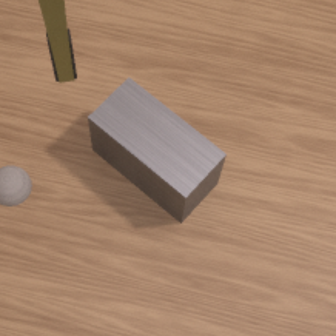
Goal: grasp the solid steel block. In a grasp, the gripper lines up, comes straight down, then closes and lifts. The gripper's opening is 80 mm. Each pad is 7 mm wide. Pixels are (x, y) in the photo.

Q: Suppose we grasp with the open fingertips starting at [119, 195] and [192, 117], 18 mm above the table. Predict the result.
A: It's held firmly, and lifts cleanly.
